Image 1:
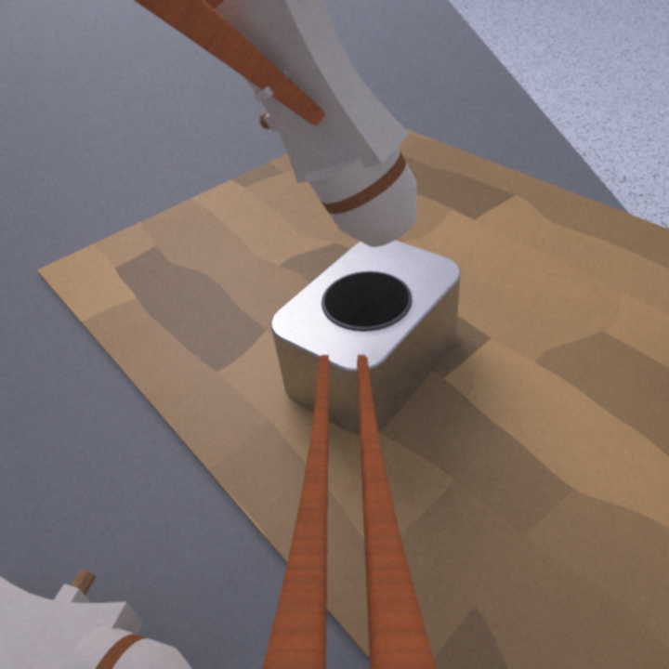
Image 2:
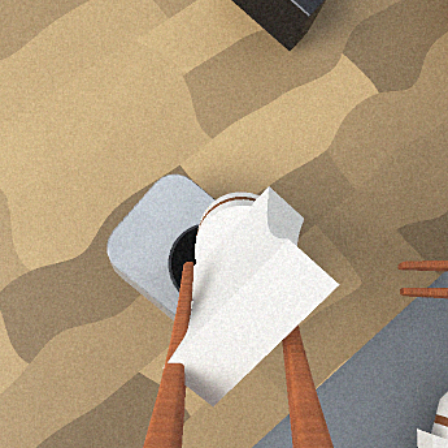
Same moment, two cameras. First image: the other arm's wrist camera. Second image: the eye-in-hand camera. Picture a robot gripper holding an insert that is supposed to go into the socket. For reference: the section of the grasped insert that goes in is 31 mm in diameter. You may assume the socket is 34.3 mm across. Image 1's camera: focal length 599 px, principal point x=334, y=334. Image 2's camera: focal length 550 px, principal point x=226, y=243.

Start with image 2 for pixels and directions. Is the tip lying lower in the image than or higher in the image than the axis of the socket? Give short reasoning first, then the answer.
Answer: Tip at x=240, y=226, socket at x=210, y=263
Gap along the axis ≈ 36.5 mm
Pushed straight in, it lands at x=225, y=240
Its miss has a component of 23.2 px up in the image
Scale that way ≈ 2.24 px/mm
Offset = 23.2 / 2.24 = 10.4 mm
Answer: higher
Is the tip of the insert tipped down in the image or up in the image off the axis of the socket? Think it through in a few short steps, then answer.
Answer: Tip at x=240, y=226
50 mm back along its center line: x=244, y=271
If it were straight, that would be at x=271, y=195
The difference has a component of 73.7 px down in the image
At about 3.37 px/mm, that's 73.7 / 3.37 = 21.9 mm
Its tail end leans asin(21.9 / 50) = 26° that way, so its tip points up in the image
Answer: up
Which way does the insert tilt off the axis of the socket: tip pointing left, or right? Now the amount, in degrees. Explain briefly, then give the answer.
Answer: Tip at x=240, y=226
50 mm back along its center line: x=244, y=271
If it were straight, that would be at x=271, y=195
The difference has a component of 23.9 px left
At about 3.34 px/mm, that's 23.9 / 3.34 = 7.2 mm
Its tail end leans asin(7.2 / 50) = 8° that way, so its tip points right
Answer: right, 8°
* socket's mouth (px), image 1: x=366, y=298
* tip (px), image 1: x=391, y=228
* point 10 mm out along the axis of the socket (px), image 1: x=364, y=278
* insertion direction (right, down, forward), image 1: [0.09, 0.72, 0.68]
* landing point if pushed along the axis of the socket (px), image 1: x=393, y=306
